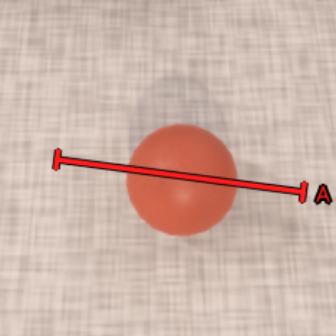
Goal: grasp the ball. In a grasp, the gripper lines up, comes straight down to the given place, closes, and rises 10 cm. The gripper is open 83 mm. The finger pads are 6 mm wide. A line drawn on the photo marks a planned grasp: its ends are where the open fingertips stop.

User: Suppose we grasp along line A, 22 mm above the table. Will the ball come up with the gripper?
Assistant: Yes.
